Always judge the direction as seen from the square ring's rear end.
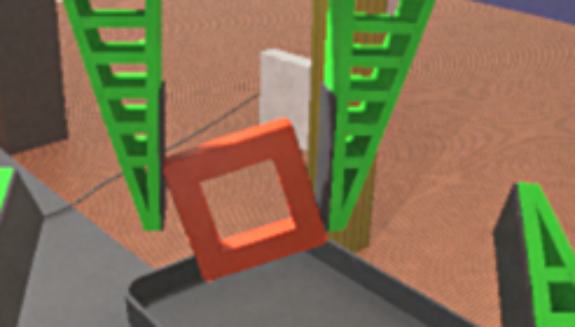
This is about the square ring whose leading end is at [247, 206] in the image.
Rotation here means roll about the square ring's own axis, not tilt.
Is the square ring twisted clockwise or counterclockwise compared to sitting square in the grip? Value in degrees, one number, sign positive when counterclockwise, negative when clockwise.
-19
